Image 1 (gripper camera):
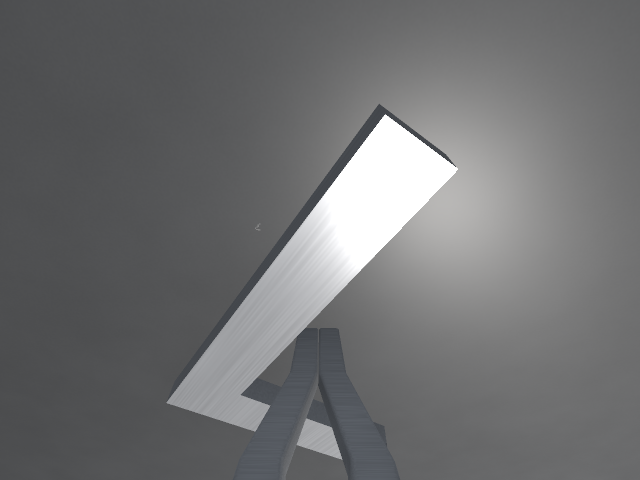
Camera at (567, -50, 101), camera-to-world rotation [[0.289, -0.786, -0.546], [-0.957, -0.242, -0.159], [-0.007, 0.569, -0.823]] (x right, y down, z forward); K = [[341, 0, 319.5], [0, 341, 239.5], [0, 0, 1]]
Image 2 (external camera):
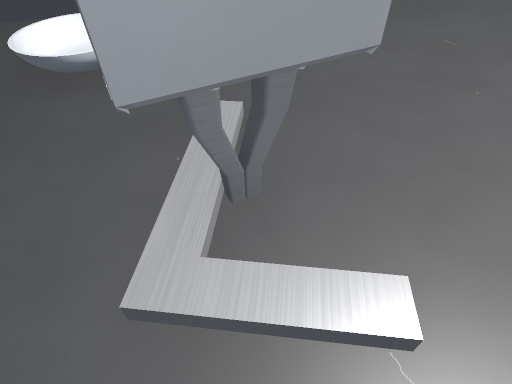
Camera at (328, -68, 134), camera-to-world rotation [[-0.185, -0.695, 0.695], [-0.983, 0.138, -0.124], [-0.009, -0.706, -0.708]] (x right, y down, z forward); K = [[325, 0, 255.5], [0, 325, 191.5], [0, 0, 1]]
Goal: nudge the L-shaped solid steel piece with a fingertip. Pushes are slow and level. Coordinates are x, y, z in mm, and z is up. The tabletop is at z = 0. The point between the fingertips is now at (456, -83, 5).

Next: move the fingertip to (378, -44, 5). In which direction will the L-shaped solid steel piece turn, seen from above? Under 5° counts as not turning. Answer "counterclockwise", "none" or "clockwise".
none
